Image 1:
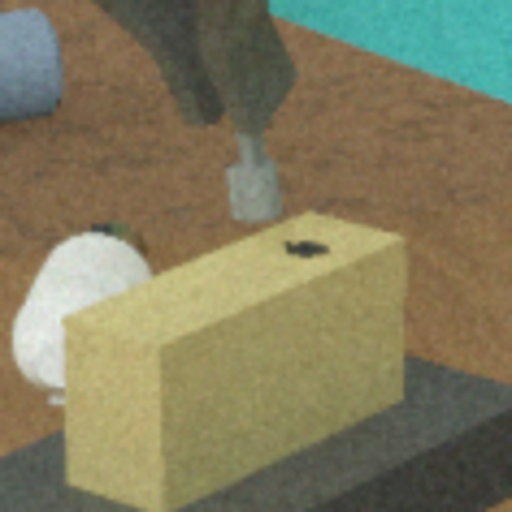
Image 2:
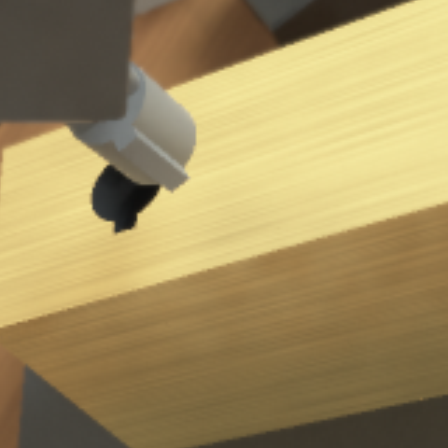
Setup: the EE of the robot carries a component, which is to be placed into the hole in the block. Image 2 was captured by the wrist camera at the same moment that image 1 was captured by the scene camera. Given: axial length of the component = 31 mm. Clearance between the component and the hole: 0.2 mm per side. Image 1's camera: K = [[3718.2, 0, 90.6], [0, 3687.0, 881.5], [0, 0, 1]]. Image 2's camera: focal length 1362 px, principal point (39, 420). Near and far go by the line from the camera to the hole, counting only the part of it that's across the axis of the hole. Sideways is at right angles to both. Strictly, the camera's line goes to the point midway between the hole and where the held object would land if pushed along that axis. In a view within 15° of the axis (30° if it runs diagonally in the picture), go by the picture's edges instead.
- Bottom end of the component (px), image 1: (262, 216)
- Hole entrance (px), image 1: (306, 249)
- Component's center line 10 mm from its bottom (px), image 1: (254, 162)
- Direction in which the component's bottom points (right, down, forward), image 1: [0.16, 0.91, 0.38]
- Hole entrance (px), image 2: (127, 185)
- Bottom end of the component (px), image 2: (159, 146)
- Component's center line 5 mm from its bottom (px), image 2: (131, 123)
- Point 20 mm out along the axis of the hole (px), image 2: (14, 63)
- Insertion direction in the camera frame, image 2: [0.55, 0.41, 0.73]
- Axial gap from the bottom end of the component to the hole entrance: 7.9 mm
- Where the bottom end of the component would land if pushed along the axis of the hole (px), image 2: (199, 192)
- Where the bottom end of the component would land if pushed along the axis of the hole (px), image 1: (262, 257)

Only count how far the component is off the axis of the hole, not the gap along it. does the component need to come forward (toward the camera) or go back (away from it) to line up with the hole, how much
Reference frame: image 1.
back, 3.8 mm

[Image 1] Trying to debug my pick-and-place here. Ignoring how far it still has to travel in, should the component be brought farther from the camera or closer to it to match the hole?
Farther

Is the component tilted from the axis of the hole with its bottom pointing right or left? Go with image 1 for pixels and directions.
Right

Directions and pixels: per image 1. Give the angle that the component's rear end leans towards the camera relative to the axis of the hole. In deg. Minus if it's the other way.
-7

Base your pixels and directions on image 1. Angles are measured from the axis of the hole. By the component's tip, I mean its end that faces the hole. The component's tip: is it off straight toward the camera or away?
Toward, by 7°.

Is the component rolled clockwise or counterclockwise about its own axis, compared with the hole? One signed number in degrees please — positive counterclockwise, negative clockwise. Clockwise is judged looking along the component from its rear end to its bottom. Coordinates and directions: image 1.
22

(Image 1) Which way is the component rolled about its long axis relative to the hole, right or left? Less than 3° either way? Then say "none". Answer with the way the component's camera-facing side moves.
Right
